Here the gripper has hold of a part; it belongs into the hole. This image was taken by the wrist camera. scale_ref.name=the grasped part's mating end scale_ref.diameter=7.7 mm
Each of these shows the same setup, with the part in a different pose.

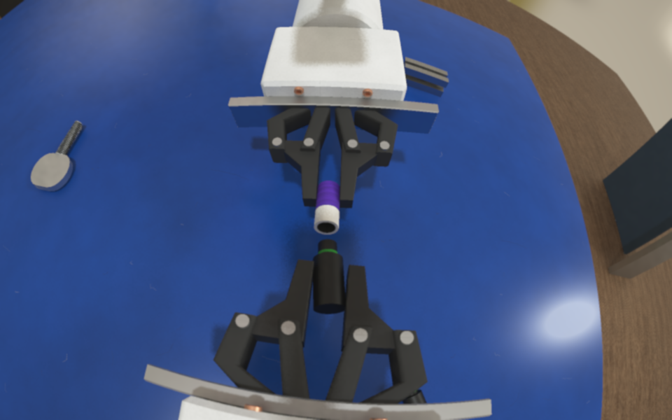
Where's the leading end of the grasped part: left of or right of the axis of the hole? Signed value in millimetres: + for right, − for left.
1
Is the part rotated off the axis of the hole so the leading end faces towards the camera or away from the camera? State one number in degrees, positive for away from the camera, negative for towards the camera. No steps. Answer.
-0.4
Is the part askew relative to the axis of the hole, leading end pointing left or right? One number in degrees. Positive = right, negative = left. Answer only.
-4.6
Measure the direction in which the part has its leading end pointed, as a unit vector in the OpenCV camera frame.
[-0.04, -0.79, 0.61]

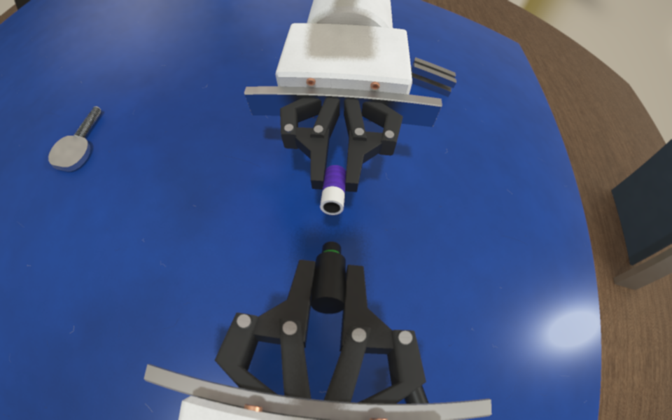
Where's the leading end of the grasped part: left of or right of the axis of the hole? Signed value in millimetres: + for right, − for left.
2
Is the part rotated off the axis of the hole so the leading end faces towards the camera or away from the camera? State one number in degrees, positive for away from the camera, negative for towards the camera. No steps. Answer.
10.2
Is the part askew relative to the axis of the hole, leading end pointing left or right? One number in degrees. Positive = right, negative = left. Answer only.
-1.4
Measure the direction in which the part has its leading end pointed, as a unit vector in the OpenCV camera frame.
[0.04, -0.66, 0.75]

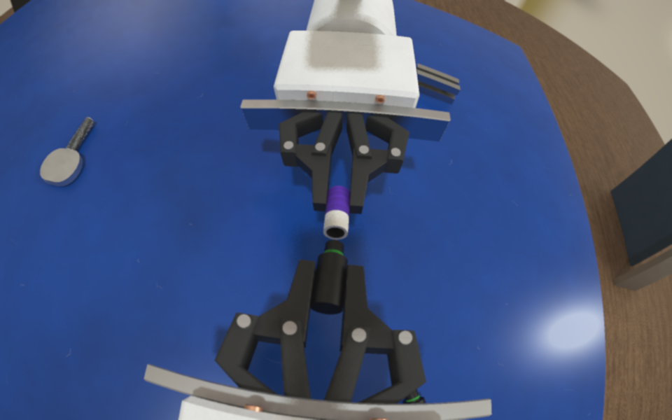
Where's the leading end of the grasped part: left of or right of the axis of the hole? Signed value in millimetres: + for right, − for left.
0
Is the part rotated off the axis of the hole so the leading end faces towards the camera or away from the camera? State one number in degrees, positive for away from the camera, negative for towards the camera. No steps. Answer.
0.8
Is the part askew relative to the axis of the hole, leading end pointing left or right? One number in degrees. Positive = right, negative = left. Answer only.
2.3
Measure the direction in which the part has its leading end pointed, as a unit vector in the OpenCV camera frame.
[0.11, -0.76, 0.64]

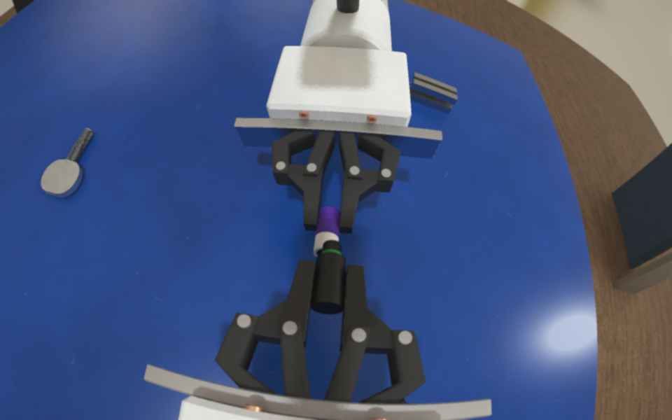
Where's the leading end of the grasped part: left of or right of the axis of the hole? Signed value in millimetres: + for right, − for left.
3
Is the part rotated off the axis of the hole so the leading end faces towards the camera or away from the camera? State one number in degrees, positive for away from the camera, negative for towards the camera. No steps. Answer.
1.9
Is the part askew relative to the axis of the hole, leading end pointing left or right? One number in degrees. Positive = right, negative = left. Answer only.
-1.1
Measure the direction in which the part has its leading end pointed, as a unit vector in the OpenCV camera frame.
[0.06, -0.76, 0.65]

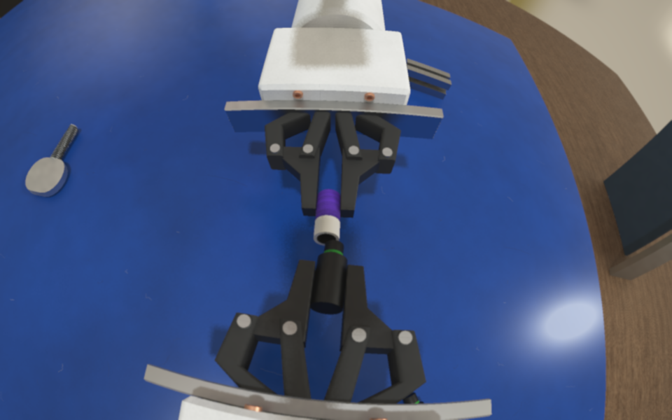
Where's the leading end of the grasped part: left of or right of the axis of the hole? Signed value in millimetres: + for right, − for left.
3
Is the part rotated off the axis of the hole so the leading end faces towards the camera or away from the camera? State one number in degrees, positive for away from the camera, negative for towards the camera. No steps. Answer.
1.8
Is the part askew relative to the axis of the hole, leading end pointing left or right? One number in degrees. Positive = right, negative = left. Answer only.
4.3
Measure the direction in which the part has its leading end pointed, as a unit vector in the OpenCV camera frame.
[0.11, -0.76, 0.64]

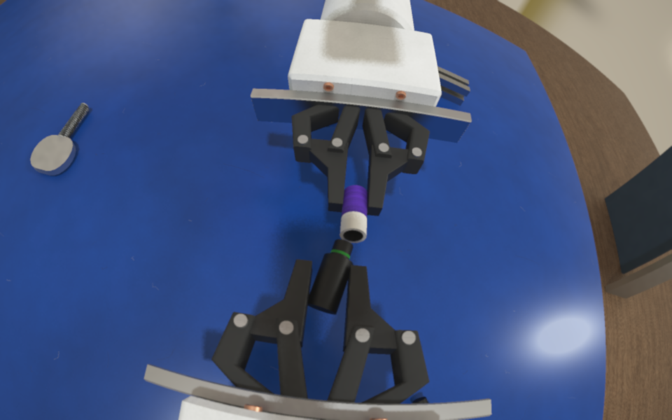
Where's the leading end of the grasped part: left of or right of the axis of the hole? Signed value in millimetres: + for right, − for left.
-3
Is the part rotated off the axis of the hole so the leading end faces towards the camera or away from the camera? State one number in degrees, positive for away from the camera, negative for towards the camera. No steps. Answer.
-11.1
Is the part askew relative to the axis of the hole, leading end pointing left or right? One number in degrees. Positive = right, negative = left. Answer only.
13.9
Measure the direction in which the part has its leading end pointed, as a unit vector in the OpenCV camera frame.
[0.32, -0.84, 0.44]
